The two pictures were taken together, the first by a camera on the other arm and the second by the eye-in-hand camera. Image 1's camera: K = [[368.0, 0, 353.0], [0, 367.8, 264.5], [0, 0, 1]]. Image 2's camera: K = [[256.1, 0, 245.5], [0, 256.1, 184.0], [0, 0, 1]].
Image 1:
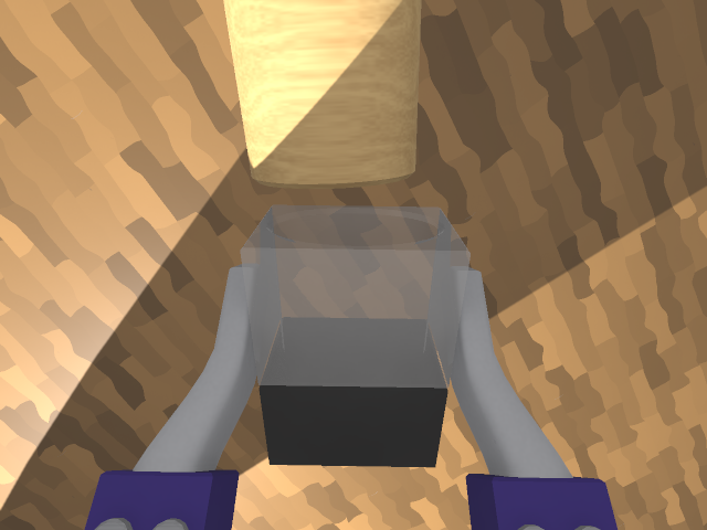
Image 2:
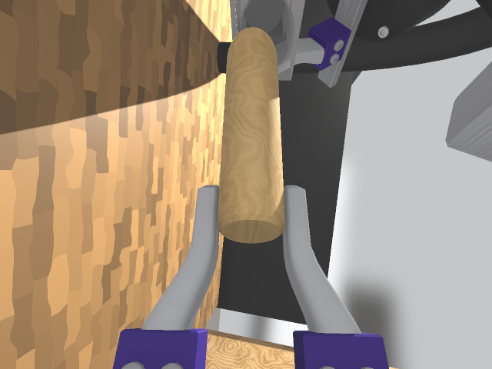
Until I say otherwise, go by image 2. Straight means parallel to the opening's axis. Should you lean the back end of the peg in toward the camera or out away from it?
toward

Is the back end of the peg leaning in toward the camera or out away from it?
away

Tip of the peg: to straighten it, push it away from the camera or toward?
Away

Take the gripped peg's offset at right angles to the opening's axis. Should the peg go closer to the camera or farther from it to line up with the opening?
Closer

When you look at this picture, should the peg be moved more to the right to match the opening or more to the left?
right
